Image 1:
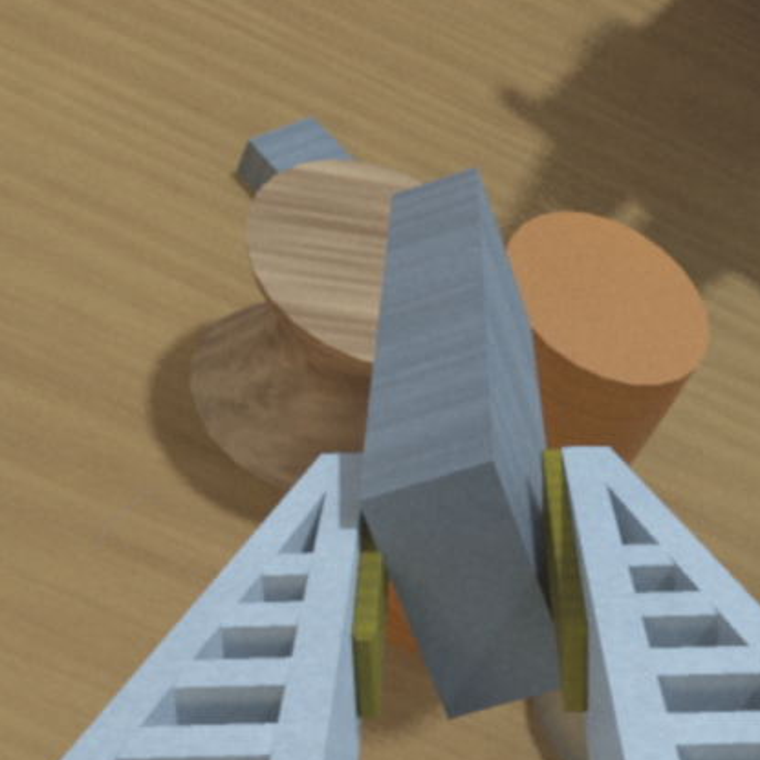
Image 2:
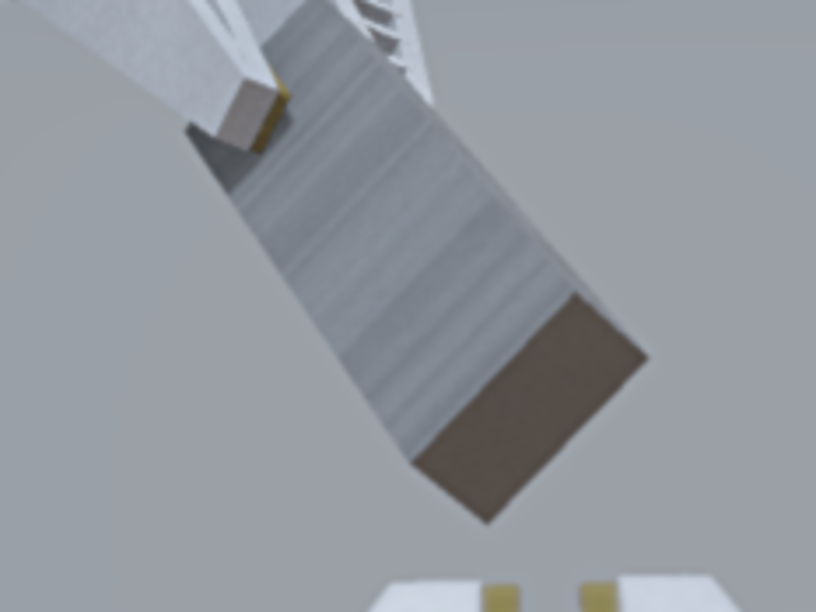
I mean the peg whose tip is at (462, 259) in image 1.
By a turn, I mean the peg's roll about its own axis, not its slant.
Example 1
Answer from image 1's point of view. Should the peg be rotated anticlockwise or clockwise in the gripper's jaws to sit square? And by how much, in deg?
17° clockwise
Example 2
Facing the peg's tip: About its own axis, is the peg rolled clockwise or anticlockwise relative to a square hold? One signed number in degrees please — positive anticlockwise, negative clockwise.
-17
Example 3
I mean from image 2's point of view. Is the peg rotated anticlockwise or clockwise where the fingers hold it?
clockwise
